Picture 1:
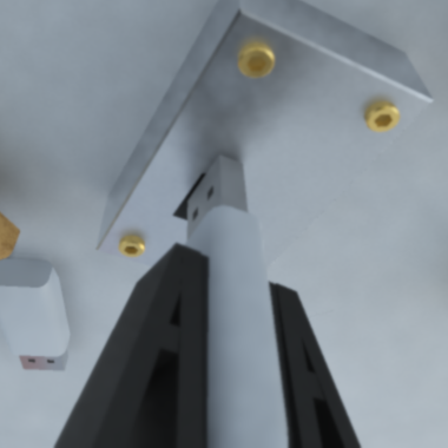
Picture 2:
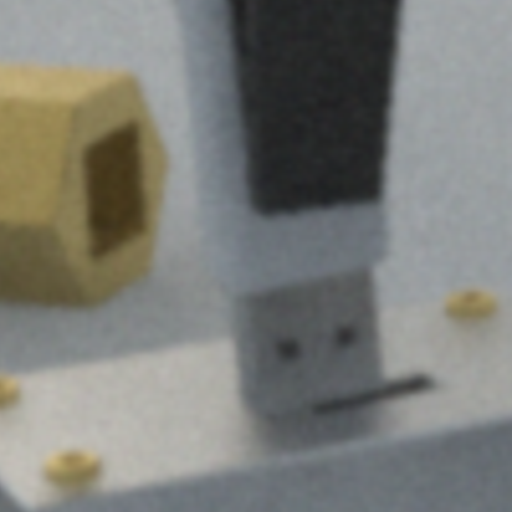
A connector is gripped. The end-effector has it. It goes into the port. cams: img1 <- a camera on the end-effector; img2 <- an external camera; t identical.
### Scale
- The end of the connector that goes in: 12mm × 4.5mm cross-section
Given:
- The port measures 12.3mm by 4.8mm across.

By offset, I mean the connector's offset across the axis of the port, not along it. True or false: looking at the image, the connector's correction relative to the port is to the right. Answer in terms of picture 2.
True

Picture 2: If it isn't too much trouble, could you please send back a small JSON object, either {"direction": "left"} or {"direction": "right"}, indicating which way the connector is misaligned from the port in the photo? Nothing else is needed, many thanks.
{"direction": "left"}

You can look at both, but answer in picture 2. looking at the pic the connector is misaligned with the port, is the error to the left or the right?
to the left

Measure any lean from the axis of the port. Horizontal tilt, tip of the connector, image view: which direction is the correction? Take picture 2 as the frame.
Left

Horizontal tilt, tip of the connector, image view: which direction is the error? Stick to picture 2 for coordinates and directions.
Right

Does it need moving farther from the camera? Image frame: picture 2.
Yes.

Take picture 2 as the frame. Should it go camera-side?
No.

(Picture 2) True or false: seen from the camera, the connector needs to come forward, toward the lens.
False

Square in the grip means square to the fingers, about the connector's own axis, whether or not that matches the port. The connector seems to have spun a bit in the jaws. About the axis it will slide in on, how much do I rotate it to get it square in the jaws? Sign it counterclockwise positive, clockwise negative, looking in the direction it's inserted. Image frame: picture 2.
-7°

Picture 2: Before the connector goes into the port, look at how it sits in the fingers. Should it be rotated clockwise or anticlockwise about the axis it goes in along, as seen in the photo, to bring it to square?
It should be rotated clockwise.
